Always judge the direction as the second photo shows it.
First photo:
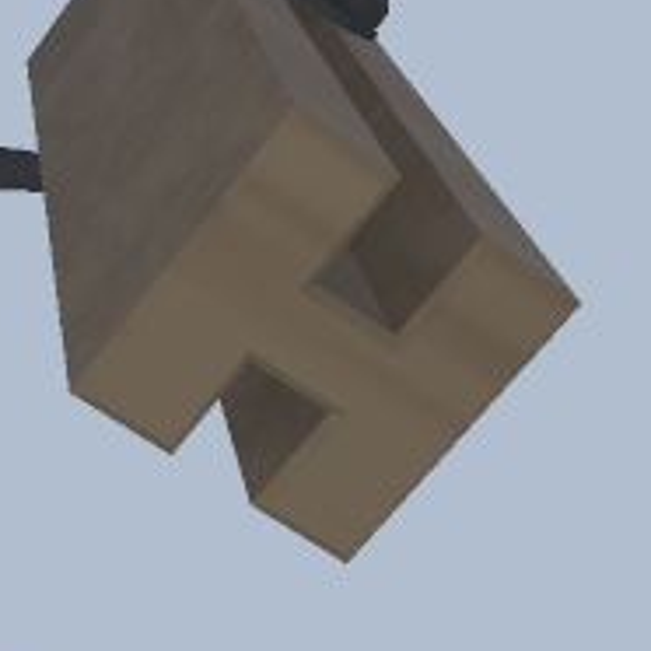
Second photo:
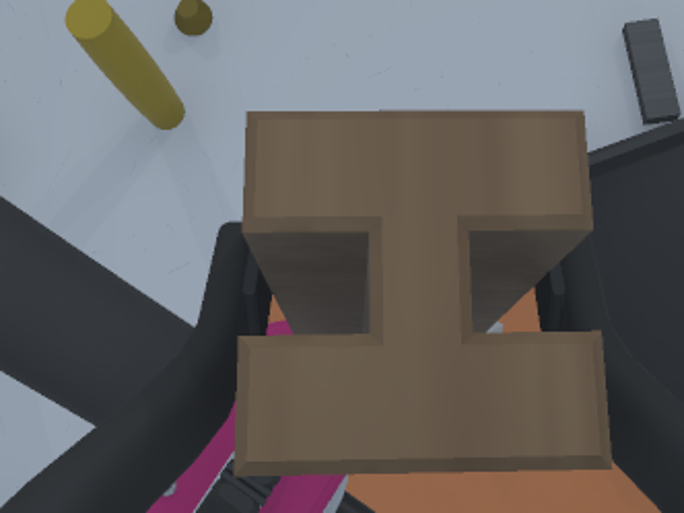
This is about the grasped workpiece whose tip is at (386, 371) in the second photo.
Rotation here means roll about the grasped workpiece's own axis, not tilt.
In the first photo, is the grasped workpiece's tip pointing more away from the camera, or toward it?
Toward
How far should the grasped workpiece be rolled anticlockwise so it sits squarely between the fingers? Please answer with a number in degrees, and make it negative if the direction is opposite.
-1.0
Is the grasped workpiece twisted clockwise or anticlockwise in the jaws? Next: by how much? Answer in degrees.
Anticlockwise, 1.0°
